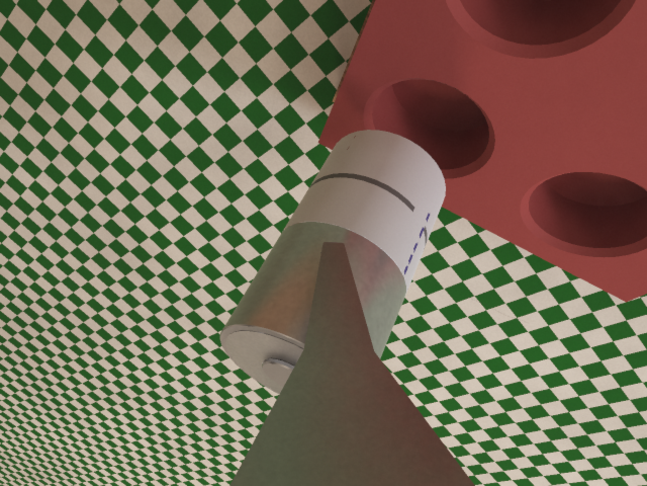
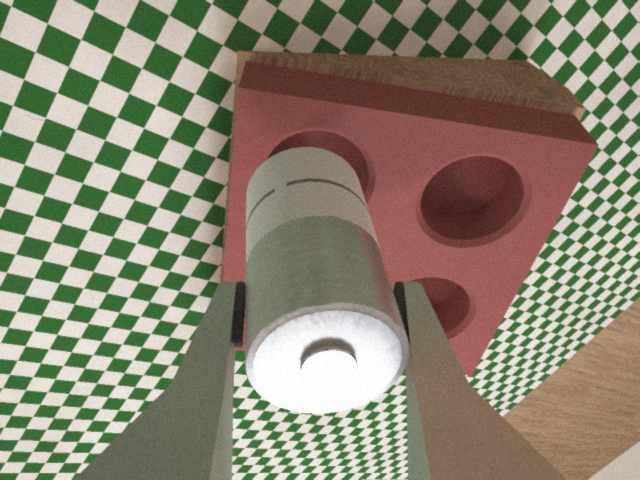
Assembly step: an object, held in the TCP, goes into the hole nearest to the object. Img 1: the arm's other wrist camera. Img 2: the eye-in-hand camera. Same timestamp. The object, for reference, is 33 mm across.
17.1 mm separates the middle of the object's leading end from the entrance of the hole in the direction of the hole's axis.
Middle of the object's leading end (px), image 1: (386, 178)
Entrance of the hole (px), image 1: (426, 133)
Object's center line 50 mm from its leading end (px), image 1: (310, 329)
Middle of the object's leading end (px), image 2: (304, 197)
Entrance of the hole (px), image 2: (316, 181)
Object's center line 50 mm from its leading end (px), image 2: (322, 324)
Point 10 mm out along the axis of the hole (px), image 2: (316, 199)
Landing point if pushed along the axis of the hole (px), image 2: (305, 166)
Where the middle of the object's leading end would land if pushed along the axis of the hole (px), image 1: (406, 134)
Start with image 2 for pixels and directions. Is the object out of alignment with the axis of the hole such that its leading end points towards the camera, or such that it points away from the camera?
Away
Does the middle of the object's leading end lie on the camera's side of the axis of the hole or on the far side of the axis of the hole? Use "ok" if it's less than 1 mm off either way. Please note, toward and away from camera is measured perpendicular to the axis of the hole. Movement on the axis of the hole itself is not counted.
Camera's side
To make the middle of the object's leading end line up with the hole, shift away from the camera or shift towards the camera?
Away
